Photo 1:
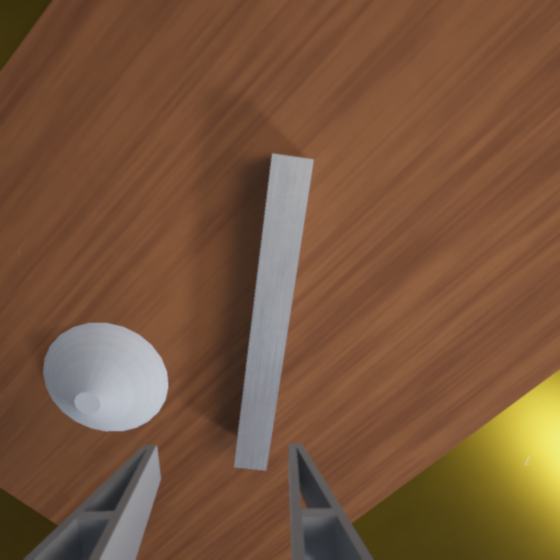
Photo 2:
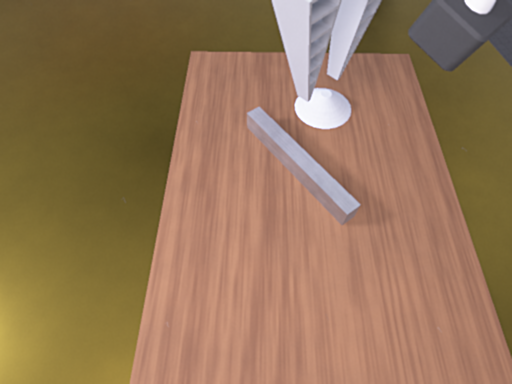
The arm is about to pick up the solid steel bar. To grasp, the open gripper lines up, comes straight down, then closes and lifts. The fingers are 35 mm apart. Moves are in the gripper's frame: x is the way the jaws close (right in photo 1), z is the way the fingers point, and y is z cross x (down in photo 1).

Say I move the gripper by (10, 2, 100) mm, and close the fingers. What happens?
It's held firmly, and lifts cleanly.

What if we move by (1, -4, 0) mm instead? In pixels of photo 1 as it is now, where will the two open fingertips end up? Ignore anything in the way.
(161, 449) and (292, 448)

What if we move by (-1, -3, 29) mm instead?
(179, 390) and (282, 389)
